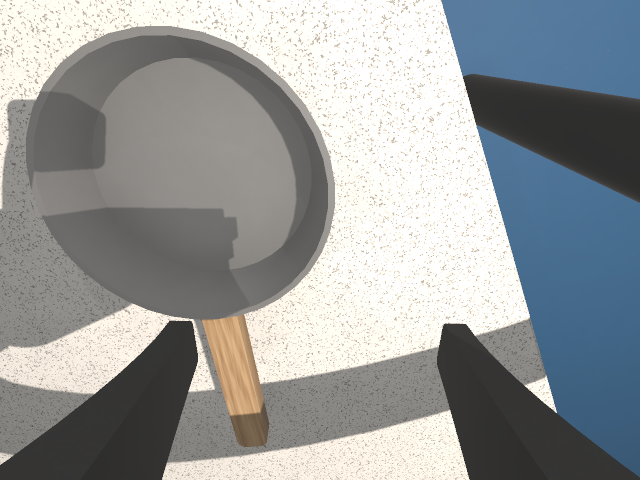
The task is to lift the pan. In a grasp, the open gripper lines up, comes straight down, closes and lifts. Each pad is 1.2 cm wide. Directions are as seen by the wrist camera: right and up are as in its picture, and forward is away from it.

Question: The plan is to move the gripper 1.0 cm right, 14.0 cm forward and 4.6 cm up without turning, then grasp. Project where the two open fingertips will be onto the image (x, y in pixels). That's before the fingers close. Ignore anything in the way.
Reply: (288, 200) and (383, 201)

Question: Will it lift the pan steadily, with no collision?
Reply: No

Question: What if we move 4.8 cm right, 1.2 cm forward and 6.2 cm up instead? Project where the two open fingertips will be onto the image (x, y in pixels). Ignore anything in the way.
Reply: (393, 89) and (607, 91)

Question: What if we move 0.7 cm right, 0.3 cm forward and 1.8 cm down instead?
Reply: (228, 412) and (465, 414)

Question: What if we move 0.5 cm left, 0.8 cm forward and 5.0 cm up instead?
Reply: (186, 130) and (412, 133)

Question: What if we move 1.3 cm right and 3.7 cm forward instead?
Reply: (273, 310) and (446, 312)

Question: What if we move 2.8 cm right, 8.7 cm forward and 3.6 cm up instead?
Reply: (318, 210) and (441, 212)

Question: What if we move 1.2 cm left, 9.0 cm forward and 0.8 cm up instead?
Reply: (231, 272) and (352, 273)

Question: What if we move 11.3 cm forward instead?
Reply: (265, 283) and (372, 285)
